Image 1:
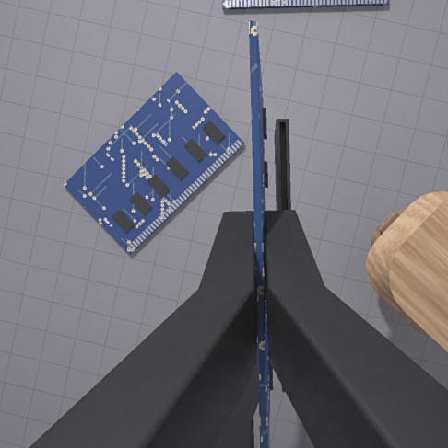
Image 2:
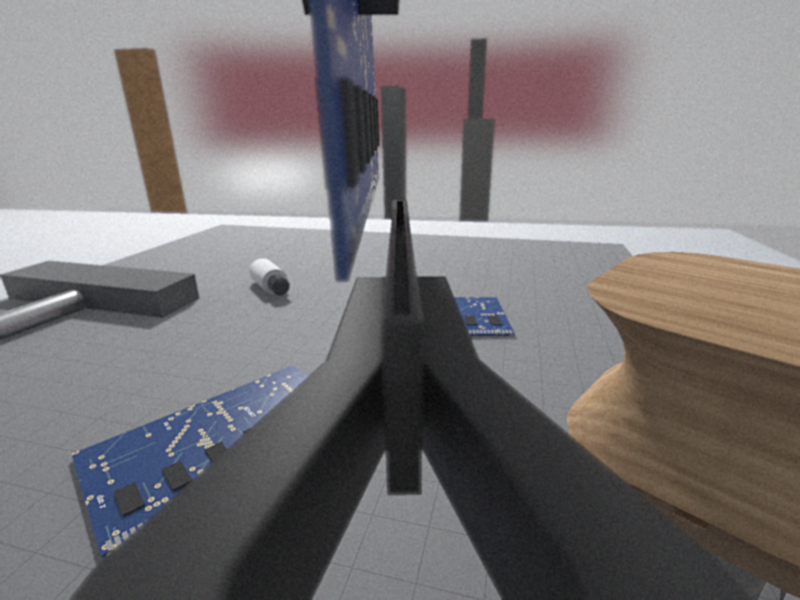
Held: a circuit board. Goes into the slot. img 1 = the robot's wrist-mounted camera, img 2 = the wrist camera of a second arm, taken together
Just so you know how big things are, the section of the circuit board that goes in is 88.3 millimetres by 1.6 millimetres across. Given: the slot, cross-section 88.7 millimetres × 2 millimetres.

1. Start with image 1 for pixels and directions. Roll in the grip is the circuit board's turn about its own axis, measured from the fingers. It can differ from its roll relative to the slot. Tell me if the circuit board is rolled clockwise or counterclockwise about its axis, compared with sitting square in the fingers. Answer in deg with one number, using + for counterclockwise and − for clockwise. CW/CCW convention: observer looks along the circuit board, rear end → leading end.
0

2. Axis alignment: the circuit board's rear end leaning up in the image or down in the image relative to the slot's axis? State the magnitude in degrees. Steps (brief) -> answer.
Leading end at (264, 242)
50 mm back along its center line: (259, 259)
If it were straight, that would be at (263, 248)
The difference has a component of 11.2 px down in the image
At about 5.06 px/mm, that's 11.2 / 5.06 = 2.2 mm
Its rear end leans asin(2.2 / 50) = 3° that way, so its leading end points up in the image
Answer: 3° down

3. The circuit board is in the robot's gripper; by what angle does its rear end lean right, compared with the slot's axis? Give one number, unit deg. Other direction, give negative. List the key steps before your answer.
Leading end at (264, 242)
50 mm back along its center line: (259, 259)
If it were straight, that would be at (263, 248)
The difference has a component of 3.3 px left
At about 5.08 px/mm, that's 3.3 / 5.08 = 0.6 mm
Its rear end leans asin(0.6 / 50) = 1° that way, so its leading end points right
Answer: -1

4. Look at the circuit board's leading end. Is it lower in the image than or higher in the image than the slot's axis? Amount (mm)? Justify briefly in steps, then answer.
Leading end at (264, 242), slot at (285, 256)
Gap along the axis ≈ 4.0 mm
Pushed straight in, it lands at (264, 242)
Its miss has a component of 14.5 px up in the image
Scale that way ≈ 3.01 px/mm
Offset = 14.5 / 3.01 = 4.8 mm
Answer: 4.8 mm higher

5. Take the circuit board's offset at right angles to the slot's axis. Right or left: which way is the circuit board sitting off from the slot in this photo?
left

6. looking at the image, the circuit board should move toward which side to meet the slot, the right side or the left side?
the right side
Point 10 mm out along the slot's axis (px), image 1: (287, 258)
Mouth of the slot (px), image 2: (400, 230)
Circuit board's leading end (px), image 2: (367, 207)
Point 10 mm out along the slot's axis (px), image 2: (399, 180)
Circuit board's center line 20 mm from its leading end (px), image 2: (361, 103)
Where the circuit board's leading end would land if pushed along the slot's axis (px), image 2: (368, 226)

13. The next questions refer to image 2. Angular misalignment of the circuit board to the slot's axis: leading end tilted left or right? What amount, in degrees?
1° right

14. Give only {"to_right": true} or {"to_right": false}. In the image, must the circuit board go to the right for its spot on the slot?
{"to_right": true}

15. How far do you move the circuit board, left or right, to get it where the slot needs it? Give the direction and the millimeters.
6.8 mm right
